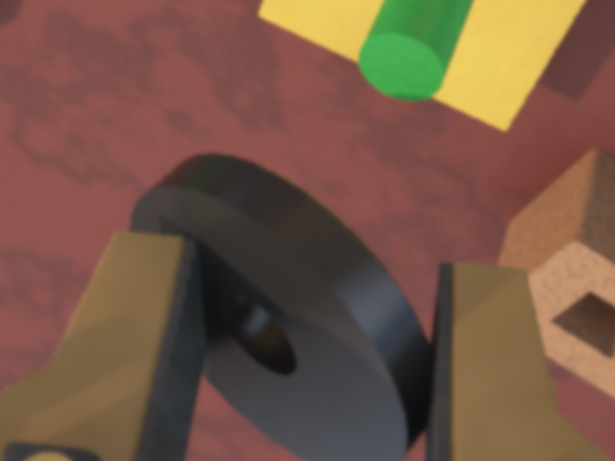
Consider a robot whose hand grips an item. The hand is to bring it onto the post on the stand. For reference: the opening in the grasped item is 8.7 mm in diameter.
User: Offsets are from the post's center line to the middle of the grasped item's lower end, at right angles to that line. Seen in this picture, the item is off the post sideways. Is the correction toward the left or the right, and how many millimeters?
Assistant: Toward the right, 1 mm
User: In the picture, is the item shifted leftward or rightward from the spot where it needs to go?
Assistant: It's shifted leftward.
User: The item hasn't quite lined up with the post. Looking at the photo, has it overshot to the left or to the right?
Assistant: It has overshot to the left.
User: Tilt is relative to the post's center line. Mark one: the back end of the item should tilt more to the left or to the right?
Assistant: right
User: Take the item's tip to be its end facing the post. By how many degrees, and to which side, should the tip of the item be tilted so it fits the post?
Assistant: 18° to the left
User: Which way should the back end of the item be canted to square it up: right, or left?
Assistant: It should be canted right.
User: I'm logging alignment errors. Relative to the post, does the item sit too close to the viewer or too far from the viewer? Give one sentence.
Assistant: It sits too far from the viewer.
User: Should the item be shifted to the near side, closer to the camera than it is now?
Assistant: Yes
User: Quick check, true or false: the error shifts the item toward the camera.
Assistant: False
